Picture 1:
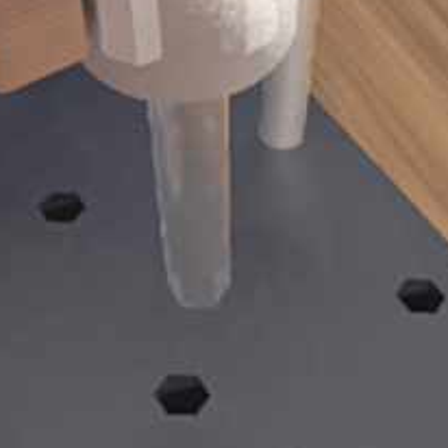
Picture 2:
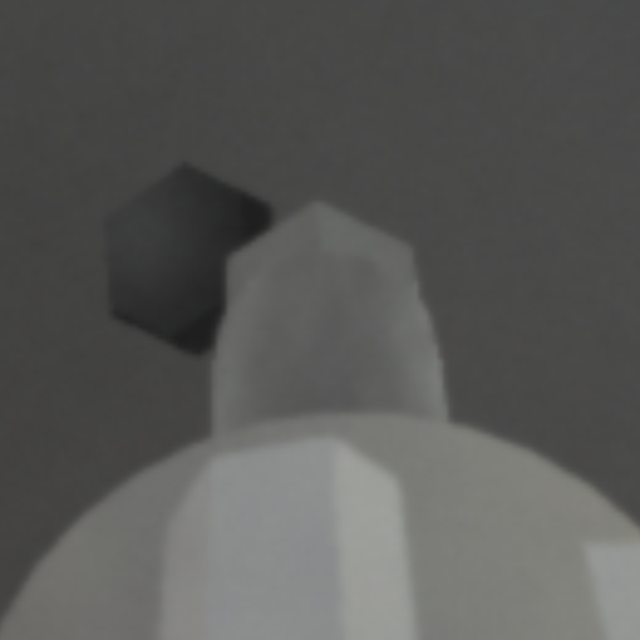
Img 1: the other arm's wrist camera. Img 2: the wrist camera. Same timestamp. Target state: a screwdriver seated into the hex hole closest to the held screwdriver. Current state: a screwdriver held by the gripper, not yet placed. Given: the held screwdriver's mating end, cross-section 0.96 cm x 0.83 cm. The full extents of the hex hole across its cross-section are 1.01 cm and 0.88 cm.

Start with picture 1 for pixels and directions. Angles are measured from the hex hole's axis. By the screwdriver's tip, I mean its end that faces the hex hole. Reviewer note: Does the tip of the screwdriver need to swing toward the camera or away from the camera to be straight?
The tip needs to swing 13° toward the camera.

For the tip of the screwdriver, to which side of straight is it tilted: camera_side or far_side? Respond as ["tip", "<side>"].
["tip", "far_side"]

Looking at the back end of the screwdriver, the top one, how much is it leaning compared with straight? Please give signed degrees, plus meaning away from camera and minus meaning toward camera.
-13°

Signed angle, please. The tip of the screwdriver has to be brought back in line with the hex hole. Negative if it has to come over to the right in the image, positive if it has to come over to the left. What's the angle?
3°

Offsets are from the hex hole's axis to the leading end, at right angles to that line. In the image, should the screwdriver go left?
Yes

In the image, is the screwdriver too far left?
No

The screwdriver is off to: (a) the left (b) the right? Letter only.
b

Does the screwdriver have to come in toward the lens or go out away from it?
in
